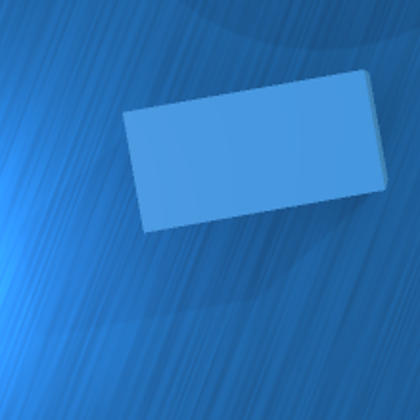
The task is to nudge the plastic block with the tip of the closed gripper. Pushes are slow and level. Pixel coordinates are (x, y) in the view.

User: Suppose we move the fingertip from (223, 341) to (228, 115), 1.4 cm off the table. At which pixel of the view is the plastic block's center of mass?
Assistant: (263, 148)

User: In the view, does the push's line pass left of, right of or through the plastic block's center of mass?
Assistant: Left of it

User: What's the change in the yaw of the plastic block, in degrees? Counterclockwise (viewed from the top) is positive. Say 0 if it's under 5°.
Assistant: -30
